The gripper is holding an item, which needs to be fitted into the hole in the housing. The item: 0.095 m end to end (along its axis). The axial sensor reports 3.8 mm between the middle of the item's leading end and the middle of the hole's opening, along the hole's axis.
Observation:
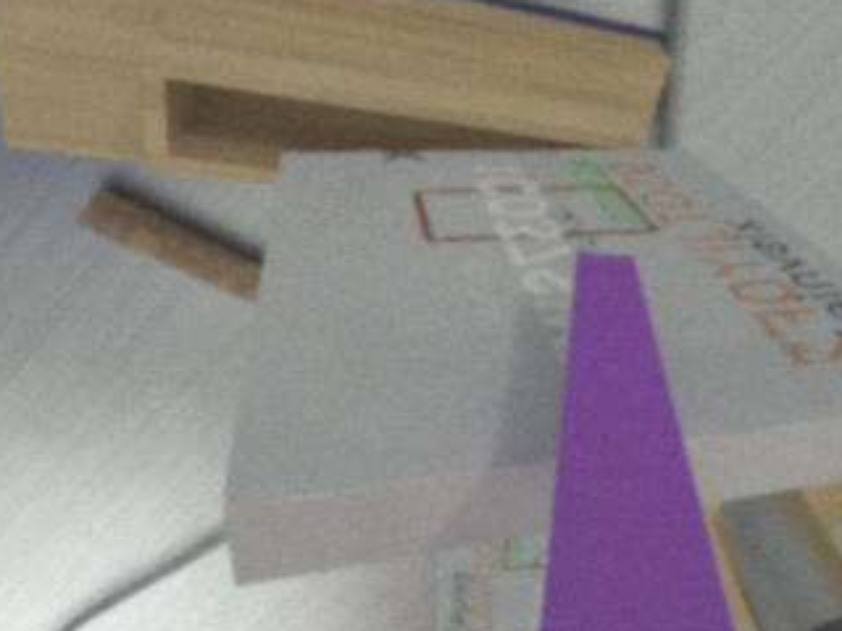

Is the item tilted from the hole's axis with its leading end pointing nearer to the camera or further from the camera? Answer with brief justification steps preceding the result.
Leading end at [500, 173]
50 mm back along its center line: [563, 281]
If it were straight, that would be at [536, 329]
The difference has a component of 39.8 px nearer to the camera
At about 4.79 px/mm, that's 39.8 / 4.79 = 8.3 mm
Its back end leans asin(8.3 / 50) = 10° that way, so its leading end points further from the camera
=> further

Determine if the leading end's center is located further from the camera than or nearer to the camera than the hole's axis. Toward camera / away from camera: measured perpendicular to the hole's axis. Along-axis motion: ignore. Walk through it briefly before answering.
Leading end at [500, 173], hole at [410, 153]
Gap along the axis ≈ 3.8 mm
Pushed straight in, it lands at [498, 164]
Its miss has a component of 21.4 px further from the camera
Scale that way ≈ 4.15 px/mm
Offset = 21.4 / 4.15 = 5.2 mm
=> further

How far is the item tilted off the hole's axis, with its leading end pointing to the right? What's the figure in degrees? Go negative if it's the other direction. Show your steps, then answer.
Leading end at [500, 173]
50 mm back along its center line: [563, 281]
If it were straight, that would be at [536, 329]
The difference has a component of 30.3 px to the right
At about 6.31 px/mm, that's 30.3 / 6.31 = 4.8 mm
Its back end leans asin(4.8 / 50) = 6° that way, so its leading end points to the left
=> -6

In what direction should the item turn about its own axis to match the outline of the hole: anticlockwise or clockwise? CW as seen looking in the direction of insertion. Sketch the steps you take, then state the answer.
Across its leading end, its midline runs from [288, 177] to [679, 170]
Matched to the hole, that would run from [288, 147] to [674, 194]
So it's rolled about 8° anticlockwise
=> clockwise

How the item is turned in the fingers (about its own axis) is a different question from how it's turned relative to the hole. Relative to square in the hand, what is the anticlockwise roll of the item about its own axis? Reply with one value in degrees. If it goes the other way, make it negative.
-3

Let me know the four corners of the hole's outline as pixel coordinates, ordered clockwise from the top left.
[164, 77], [622, 150], [601, 212], [167, 156]

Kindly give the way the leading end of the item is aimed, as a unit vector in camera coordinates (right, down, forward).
[-0.31, -0.43, 0.85]

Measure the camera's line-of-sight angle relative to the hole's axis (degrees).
28

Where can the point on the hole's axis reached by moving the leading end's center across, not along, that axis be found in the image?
[411, 162]
